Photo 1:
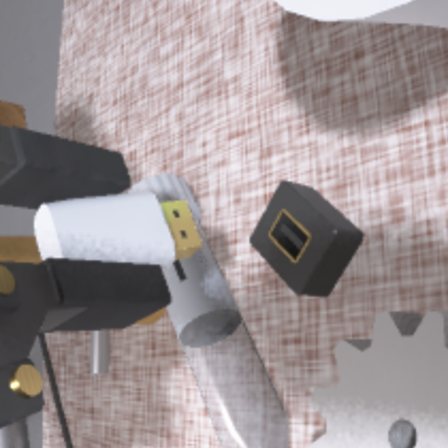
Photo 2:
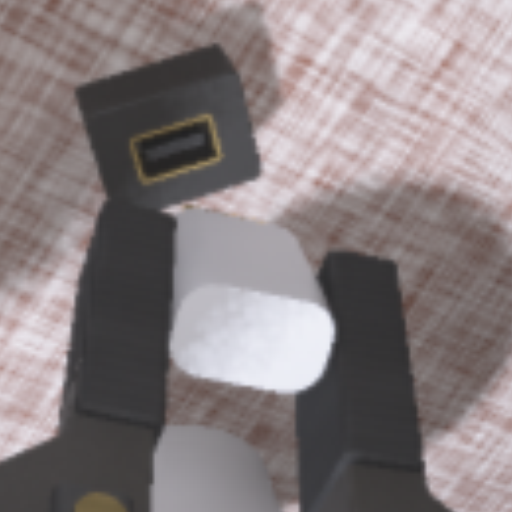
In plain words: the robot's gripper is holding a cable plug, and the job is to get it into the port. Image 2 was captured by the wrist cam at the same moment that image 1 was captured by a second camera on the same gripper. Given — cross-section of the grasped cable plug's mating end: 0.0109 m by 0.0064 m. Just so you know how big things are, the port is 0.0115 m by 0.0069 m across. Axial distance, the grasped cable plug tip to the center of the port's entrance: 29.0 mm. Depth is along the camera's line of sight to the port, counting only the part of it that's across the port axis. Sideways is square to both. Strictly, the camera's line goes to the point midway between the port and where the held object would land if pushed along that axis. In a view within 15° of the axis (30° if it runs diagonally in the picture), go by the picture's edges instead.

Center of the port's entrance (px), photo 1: [289, 235]
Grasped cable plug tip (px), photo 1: [188, 228]
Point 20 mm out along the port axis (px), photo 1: [226, 224]
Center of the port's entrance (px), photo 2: [176, 149]
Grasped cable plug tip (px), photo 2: [219, 235]
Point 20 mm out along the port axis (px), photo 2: [207, 217]
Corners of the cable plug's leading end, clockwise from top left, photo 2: [184, 203], [268, 221], [254, 267], [171, 249]
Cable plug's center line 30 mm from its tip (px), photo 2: [249, 331]
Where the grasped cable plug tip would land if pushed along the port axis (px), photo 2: [172, 133]
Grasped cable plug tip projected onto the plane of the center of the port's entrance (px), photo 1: [283, 244]

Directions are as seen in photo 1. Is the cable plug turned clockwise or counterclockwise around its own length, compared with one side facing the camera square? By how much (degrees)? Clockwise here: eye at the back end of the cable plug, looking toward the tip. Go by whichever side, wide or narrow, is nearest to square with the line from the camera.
Counterclockwise, 22.5°

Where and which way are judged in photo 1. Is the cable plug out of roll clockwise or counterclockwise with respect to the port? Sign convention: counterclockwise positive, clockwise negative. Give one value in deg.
-29.9

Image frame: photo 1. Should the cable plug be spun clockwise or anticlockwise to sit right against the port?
anticlockwise

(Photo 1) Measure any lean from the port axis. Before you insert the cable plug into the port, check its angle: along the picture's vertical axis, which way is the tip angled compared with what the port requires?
Up

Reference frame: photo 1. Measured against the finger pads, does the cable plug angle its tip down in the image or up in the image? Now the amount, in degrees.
0.0°

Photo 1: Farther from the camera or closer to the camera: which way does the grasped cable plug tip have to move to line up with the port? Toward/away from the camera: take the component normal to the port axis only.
Closer

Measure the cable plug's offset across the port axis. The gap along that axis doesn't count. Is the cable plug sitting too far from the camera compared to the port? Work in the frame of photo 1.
Yes

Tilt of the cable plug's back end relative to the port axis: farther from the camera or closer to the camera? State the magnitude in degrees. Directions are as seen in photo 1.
Farther, 2.2°
